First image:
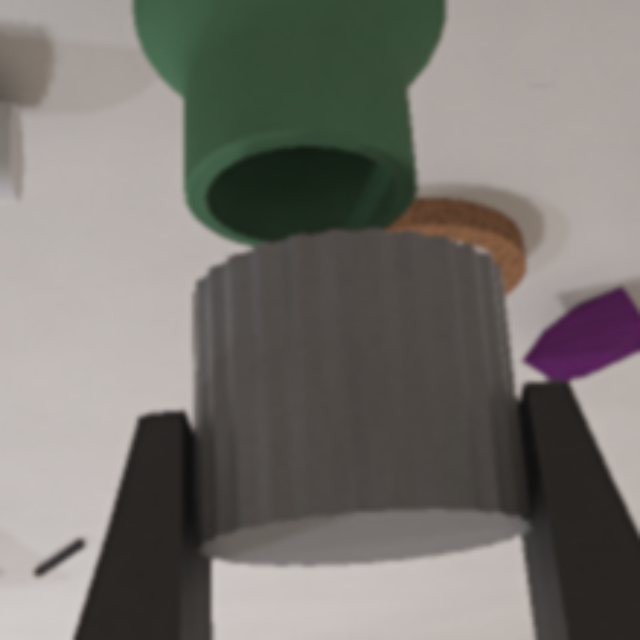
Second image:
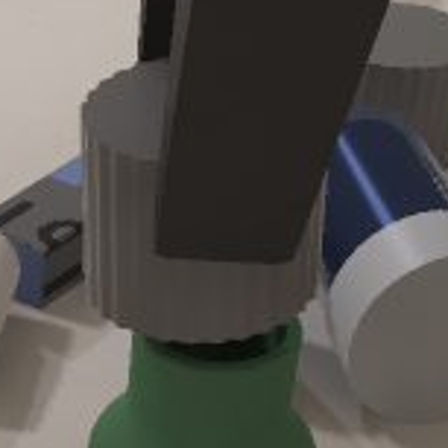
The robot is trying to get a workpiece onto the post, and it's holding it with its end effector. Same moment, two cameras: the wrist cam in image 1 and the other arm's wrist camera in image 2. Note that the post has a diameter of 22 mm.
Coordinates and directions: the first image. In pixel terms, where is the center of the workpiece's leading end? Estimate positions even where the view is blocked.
(348, 293)

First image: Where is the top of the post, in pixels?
(302, 198)

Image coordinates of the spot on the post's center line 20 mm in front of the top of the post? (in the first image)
(314, 398)

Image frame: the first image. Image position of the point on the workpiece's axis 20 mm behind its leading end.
(362, 505)

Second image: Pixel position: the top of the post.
(218, 323)

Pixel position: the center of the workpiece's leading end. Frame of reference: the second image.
(200, 280)

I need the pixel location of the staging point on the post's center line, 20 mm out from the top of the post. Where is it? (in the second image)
(235, 183)

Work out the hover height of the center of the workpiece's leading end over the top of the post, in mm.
8.5 mm

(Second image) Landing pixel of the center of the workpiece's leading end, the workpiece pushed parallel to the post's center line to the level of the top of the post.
(194, 338)

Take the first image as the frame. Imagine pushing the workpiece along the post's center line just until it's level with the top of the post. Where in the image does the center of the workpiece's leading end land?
(342, 214)

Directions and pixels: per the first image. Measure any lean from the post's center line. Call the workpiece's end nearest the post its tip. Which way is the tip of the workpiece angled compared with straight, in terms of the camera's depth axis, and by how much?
Toward the camera, 4°

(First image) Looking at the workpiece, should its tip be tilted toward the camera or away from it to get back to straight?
away

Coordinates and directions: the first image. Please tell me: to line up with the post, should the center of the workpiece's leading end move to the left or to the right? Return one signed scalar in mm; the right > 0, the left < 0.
-3.7

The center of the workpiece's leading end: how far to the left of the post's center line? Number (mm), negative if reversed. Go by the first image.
-3.7

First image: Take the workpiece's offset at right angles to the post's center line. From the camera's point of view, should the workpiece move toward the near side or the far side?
Toward the near side.

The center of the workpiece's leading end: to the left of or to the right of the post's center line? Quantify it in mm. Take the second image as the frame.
left, 2.8 mm

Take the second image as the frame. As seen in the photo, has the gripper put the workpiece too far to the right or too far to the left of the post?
It has put it too far to the left.
